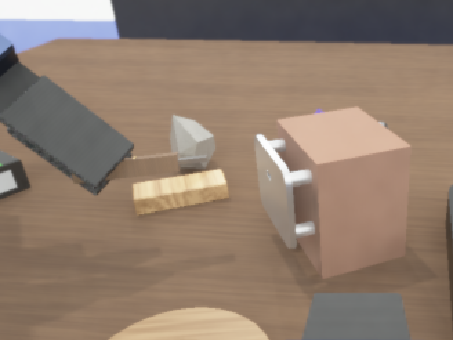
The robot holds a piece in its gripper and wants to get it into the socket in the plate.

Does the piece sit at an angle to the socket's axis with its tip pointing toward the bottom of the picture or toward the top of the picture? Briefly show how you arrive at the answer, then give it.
Tip at (207, 158)
30 mm back along its center line: (124, 167)
If it were straight, that would be at (123, 173)
The difference has a component of 5.8 px toward the top of the picture
At about 2.76 px/mm, that's 5.8 / 2.76 = 2.1 mm
Its back end leans asin(2.1 / 30) = 4° that way, so its tip points toward the bottom of the picture
=> down
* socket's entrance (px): (268, 175)
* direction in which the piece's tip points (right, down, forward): [0.97, -0.14, 0.21]
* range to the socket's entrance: 19.3 cm
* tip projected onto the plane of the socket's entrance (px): (256, 149)
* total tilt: 10°
